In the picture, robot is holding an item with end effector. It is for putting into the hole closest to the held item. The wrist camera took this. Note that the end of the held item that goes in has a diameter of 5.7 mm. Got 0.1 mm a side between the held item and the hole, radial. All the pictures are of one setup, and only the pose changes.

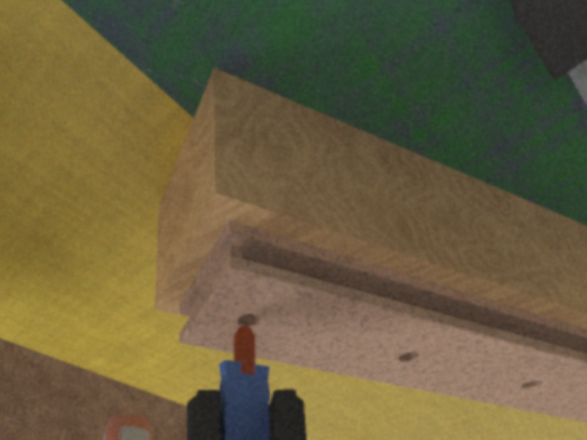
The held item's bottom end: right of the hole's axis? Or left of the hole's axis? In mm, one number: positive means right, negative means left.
-1.2

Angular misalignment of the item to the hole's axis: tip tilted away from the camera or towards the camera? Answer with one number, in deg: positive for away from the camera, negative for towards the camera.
-8

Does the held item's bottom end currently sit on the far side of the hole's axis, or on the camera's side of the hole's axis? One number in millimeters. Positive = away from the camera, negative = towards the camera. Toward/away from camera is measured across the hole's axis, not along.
-2.9

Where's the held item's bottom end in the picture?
(244, 328)

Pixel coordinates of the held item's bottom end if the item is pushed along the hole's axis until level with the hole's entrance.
(244, 315)

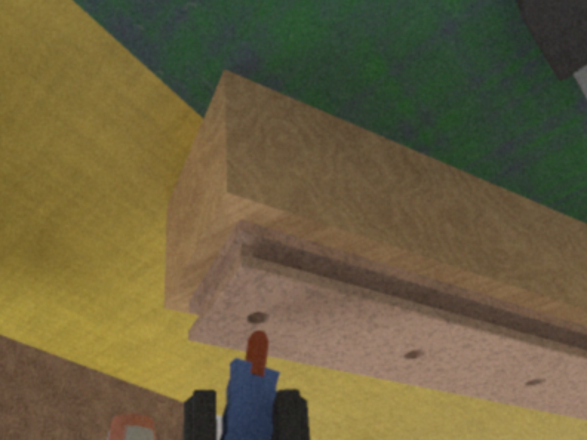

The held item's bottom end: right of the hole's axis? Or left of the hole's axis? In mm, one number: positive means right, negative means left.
0.2

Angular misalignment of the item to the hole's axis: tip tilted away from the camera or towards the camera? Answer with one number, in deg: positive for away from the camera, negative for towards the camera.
0

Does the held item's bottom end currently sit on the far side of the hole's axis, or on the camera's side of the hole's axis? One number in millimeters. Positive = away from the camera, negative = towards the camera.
-1.7

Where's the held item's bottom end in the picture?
(259, 333)

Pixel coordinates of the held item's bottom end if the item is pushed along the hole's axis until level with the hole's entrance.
(258, 315)

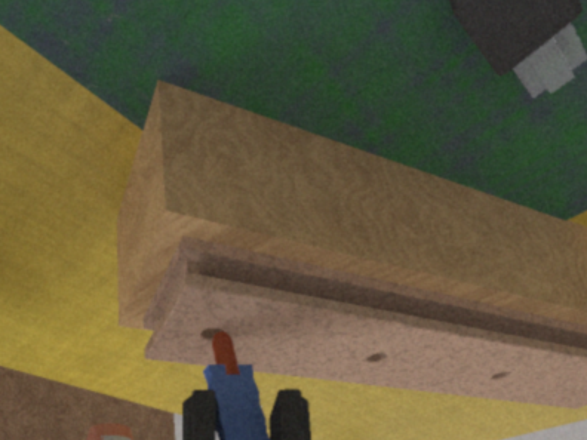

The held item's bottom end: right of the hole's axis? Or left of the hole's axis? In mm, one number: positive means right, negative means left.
2.1

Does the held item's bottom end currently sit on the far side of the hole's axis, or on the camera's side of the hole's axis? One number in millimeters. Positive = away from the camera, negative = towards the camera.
0.2

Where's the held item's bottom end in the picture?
(220, 335)

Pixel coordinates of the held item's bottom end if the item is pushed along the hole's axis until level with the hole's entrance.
(220, 333)

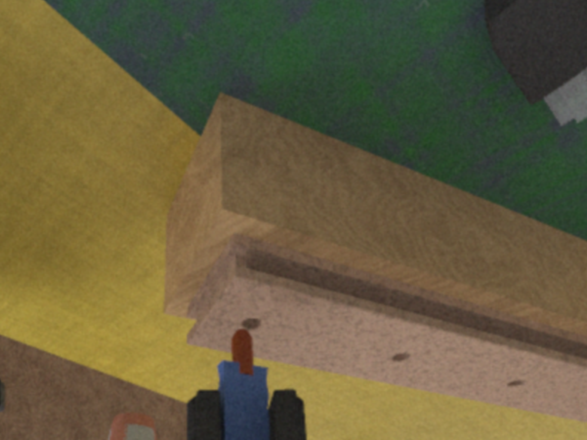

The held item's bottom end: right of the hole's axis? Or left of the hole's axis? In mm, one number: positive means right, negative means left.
-2.9

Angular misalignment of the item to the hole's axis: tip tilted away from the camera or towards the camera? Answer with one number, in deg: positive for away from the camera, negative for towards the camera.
-3

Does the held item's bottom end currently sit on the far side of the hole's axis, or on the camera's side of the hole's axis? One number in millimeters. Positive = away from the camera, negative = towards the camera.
-11.0

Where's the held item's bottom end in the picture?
(241, 332)

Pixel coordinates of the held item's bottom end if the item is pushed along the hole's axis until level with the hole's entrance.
(240, 303)

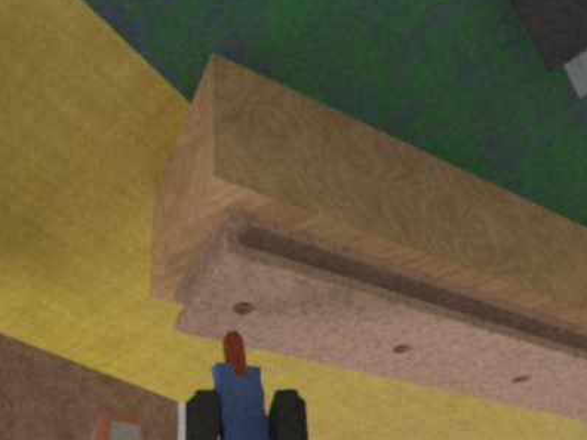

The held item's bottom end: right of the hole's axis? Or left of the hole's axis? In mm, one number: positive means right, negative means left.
-3.6

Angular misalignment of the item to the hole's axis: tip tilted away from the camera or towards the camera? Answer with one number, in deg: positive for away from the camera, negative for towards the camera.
0

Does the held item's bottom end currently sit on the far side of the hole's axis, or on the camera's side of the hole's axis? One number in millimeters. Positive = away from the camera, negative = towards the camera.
1.5

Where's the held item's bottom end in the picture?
(232, 334)

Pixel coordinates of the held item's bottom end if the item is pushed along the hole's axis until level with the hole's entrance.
(231, 313)

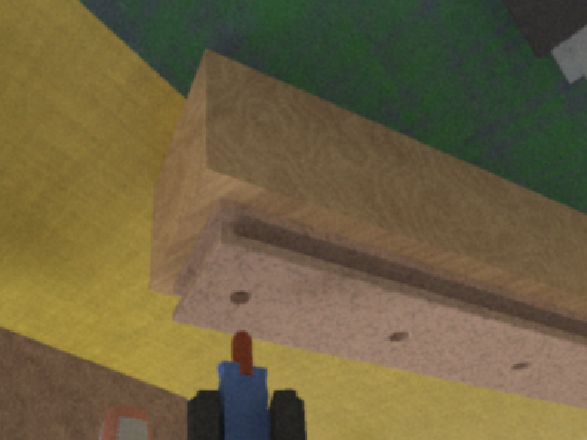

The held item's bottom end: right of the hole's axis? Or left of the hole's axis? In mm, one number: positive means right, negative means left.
0.0

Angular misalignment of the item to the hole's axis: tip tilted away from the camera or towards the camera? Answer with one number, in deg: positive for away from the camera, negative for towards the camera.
0

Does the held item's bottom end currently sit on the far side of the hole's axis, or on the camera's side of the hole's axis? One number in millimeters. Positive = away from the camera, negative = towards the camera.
0.0

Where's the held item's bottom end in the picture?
(241, 334)

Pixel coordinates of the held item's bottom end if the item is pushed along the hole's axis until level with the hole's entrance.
(240, 298)

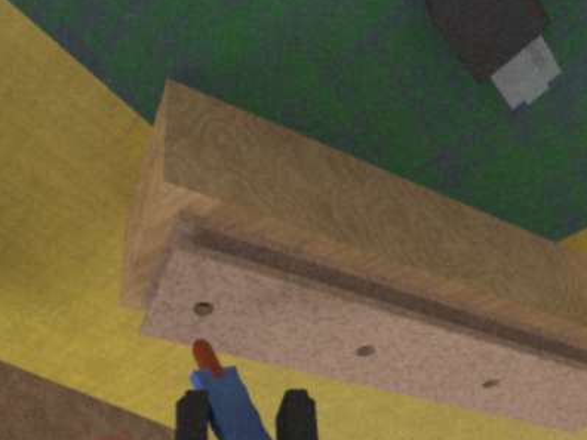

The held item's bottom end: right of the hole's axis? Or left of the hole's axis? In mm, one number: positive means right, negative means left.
-1.4

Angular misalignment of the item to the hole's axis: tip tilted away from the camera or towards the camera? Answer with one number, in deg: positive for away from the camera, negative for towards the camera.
1

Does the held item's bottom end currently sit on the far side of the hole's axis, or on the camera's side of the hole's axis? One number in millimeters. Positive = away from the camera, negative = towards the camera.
0.2

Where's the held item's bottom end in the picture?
(198, 343)

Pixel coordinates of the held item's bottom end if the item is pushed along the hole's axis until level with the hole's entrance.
(198, 310)

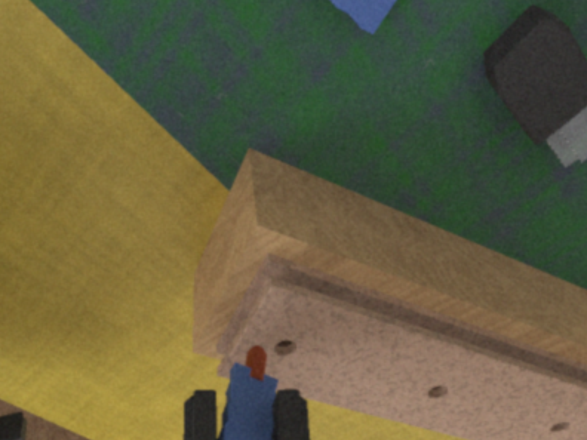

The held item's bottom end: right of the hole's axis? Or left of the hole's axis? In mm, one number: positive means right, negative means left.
-7.9

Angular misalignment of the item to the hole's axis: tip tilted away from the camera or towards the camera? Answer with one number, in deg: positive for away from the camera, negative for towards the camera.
4

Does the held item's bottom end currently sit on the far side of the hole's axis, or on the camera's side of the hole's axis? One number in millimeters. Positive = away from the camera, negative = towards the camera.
-3.9

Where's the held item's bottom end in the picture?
(257, 350)

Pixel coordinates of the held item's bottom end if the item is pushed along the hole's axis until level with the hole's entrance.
(256, 342)
